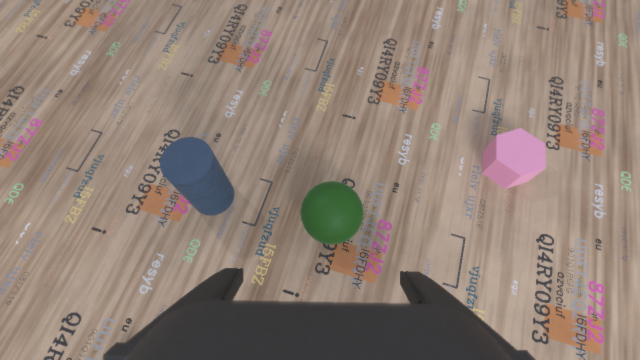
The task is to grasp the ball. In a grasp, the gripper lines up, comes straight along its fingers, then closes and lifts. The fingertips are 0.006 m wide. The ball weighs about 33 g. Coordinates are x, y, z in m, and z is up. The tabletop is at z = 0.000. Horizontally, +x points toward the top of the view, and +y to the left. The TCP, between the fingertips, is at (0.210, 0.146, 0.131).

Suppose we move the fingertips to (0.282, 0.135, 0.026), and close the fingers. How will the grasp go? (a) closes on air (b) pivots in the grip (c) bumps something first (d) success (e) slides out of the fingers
d

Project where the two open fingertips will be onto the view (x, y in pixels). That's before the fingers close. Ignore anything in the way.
(292, 200) and (378, 201)

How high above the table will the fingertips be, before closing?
0.026 m
